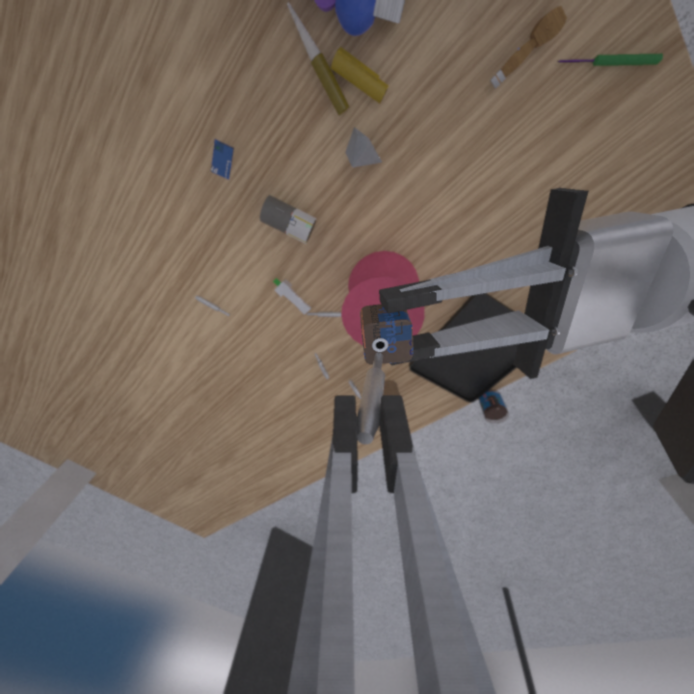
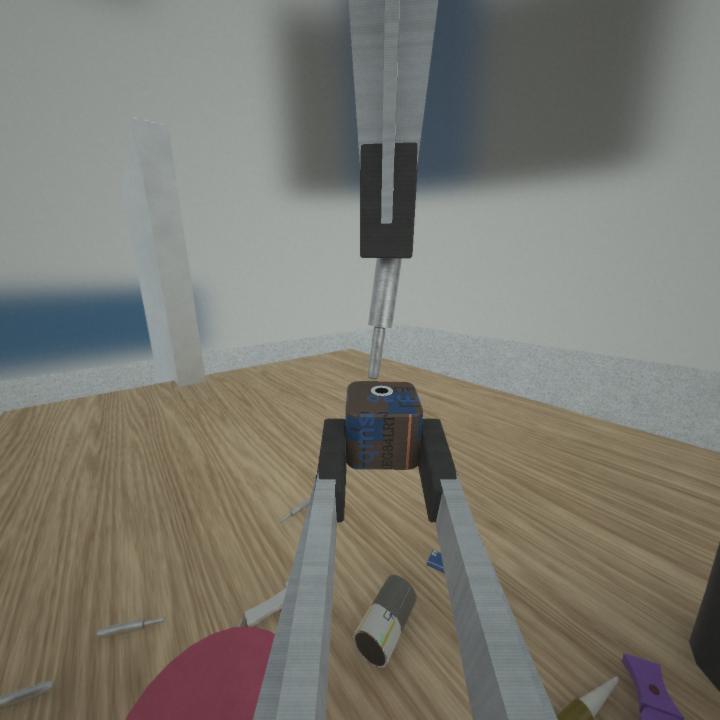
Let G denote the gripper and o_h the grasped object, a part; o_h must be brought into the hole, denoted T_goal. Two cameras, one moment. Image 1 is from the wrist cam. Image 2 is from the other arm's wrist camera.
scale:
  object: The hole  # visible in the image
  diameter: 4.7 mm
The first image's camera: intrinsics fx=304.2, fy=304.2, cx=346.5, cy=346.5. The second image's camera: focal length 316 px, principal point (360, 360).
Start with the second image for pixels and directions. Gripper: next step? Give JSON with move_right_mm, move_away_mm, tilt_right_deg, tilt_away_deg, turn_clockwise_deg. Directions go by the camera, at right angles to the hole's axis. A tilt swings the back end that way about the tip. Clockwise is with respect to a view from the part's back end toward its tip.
{"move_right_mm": 3.1, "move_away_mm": -1.0, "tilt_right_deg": -6, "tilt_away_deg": -10, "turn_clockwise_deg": 0}
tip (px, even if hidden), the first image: (379, 355)
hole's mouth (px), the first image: (380, 345)
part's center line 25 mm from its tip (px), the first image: (374, 384)
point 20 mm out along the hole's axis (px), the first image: (384, 370)
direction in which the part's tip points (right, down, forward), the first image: [0.17, -0.45, 0.87]
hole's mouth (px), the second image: (381, 390)
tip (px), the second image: (373, 378)
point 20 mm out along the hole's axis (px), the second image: (383, 335)
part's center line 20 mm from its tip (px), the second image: (380, 320)
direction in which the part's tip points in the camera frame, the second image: [-0.12, 0.97, 0.21]
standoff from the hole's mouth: 4.2 mm
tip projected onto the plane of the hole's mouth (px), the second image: (372, 389)
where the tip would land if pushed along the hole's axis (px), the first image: (378, 350)
